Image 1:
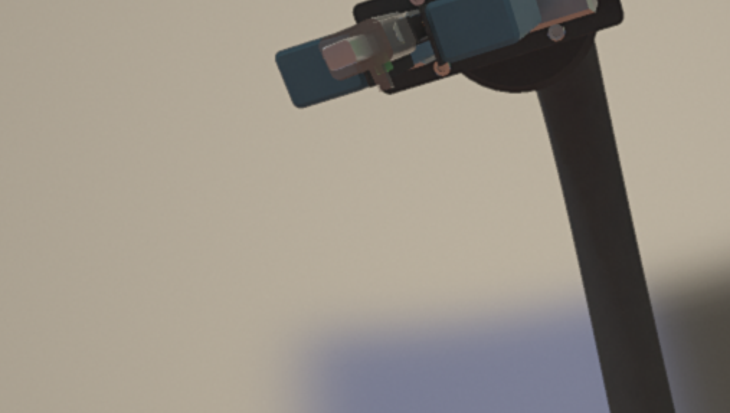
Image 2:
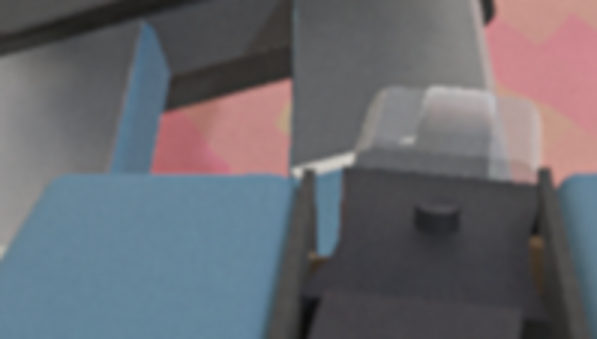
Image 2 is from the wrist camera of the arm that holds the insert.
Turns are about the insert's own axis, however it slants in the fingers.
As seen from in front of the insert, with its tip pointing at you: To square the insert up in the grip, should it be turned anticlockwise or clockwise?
Clockwise

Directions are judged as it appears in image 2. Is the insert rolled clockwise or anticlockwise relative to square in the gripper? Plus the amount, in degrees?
4.2° clockwise

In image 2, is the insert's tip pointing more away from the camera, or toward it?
Away

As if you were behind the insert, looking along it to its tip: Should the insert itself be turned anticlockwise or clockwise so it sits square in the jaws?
Anticlockwise
